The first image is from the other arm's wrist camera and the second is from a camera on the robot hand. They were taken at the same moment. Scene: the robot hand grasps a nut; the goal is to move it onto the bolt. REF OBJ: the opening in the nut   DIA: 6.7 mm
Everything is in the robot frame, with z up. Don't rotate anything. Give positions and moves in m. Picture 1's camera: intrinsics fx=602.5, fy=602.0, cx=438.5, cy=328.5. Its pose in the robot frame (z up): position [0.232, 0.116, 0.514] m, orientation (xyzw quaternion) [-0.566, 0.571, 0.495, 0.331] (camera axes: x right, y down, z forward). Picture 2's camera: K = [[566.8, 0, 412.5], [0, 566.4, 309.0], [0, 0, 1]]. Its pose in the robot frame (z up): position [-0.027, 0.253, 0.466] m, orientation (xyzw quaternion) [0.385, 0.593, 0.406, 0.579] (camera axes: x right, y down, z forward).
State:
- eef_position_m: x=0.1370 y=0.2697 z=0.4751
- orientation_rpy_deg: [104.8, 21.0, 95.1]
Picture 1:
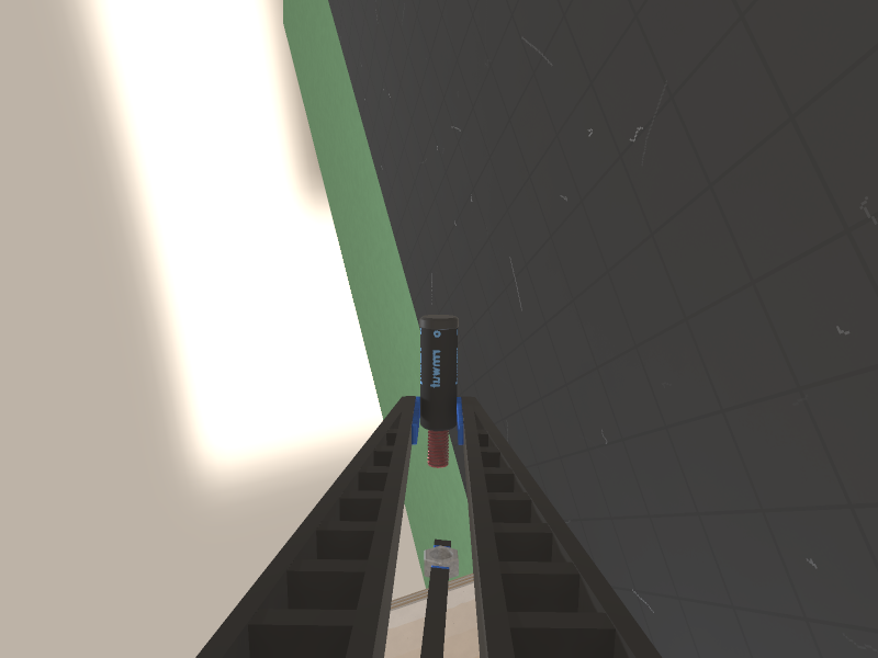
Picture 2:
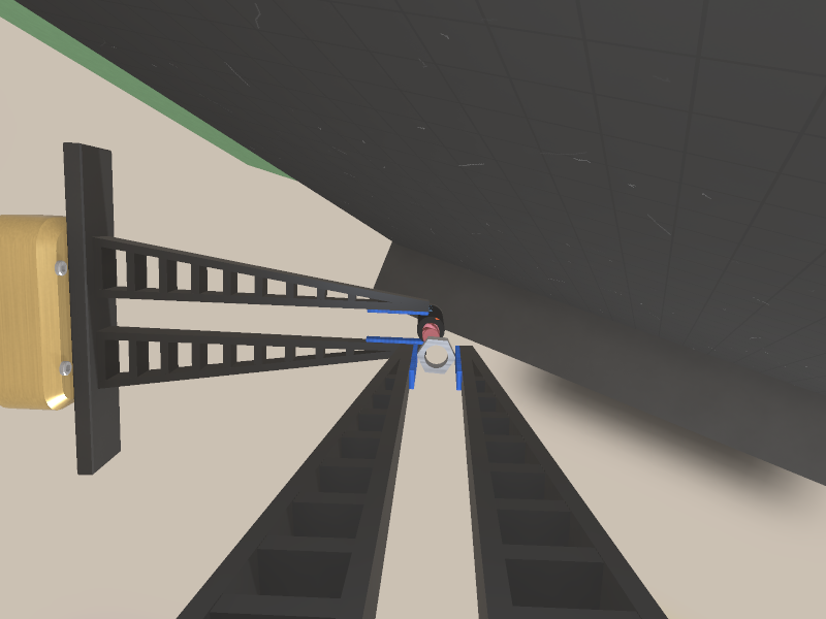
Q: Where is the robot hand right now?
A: x=0.1370 y=0.2697 z=0.4751

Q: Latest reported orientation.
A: [104.8, 21.0, 95.1]

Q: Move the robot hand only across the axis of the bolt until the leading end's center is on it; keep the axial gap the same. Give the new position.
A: x=0.1372 y=0.2688 z=0.4765
